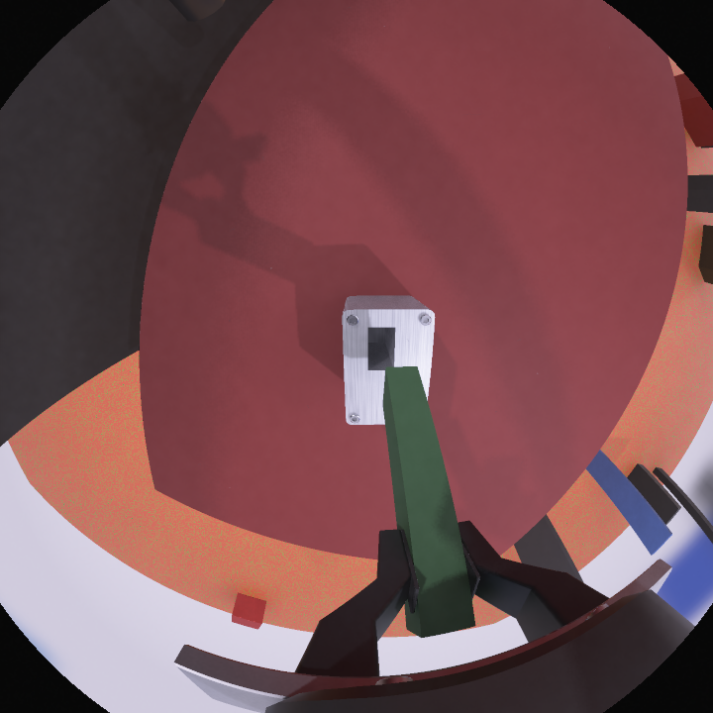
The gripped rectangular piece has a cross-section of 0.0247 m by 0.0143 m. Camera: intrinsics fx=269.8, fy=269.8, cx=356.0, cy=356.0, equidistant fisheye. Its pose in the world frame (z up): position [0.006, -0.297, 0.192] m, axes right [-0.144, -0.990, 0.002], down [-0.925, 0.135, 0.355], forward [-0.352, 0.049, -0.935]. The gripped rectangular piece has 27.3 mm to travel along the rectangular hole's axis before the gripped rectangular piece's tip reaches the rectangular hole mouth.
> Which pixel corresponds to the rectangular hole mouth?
x=381, y=349
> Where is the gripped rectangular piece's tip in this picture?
x=399, y=386
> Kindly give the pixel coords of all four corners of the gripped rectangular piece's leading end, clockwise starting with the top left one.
x=385, y=367, x=417, y=366, x=410, y=402, x=382, y=404
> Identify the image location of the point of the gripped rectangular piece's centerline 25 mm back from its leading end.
x=407, y=429
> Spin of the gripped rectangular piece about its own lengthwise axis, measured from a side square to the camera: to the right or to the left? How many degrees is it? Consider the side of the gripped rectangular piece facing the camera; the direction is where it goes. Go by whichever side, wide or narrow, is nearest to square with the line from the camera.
14 deg right
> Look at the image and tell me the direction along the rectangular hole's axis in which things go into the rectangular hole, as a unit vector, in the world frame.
[0.00, 0.00, -1.00]
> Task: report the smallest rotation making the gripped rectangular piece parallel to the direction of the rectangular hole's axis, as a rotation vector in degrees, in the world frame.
[1, 18, 0]
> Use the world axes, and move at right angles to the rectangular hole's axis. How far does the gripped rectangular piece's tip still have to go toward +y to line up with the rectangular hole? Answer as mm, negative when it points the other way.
4.9
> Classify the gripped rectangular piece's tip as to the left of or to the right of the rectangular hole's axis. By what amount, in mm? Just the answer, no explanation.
3.2 mm right
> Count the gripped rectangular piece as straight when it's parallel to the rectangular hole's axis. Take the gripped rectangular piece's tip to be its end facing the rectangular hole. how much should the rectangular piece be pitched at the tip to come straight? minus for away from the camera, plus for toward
-18°
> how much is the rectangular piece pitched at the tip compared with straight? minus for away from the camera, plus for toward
+18°
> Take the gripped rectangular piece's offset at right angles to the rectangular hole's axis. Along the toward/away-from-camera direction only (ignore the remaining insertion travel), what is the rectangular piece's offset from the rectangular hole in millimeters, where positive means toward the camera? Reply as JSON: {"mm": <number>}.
{"mm": -10.5}
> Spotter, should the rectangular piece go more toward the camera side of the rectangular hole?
Yes
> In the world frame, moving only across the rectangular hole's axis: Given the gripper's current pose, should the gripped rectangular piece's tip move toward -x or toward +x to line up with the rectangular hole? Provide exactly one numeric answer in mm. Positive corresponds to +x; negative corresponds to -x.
9.8
